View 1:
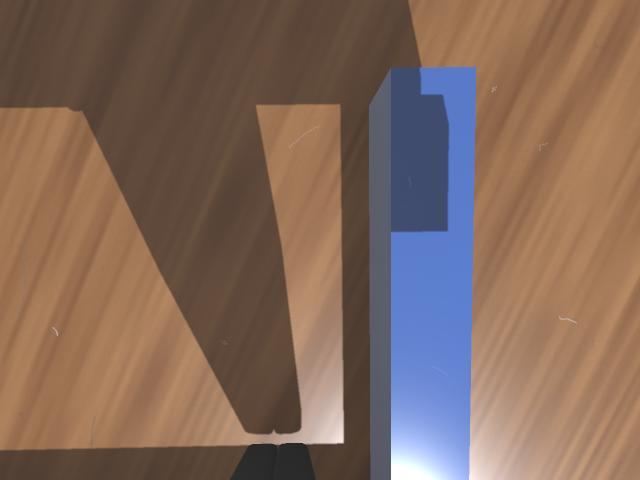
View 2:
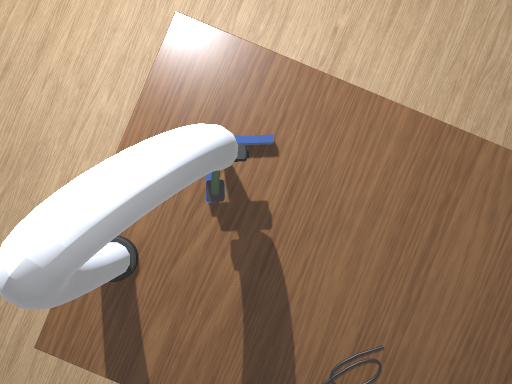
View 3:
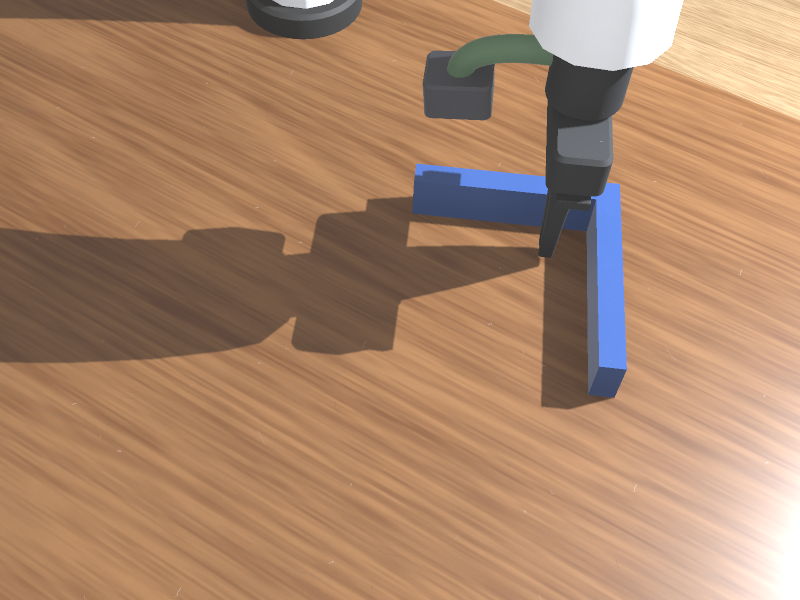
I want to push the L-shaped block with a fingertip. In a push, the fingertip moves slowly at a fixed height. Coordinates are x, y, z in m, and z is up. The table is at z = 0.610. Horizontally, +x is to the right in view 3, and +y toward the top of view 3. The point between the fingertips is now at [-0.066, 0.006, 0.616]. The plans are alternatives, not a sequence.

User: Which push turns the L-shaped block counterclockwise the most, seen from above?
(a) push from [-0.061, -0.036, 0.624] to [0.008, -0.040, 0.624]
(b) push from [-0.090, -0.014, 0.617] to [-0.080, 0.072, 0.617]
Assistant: (a)
